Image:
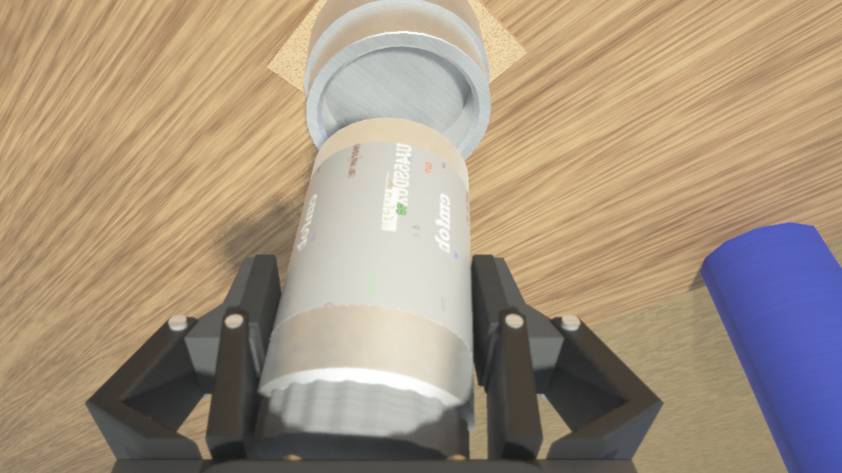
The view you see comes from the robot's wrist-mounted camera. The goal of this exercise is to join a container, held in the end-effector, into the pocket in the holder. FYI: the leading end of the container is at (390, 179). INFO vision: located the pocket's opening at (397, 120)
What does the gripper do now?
Swing the container's back end 5 degrees right and 2 degrees away from the camera, pivoting on its leading end. Shift the container 4.0 mm right and 4.0 mm away from the camera. Then guide it straight in.
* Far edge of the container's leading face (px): (392, 228)
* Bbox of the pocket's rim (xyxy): [321, 49, 474, 176]
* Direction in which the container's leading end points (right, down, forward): [0.09, -0.79, 0.60]
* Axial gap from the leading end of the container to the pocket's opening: 40.7 mm
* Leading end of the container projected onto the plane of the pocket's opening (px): (388, 113)
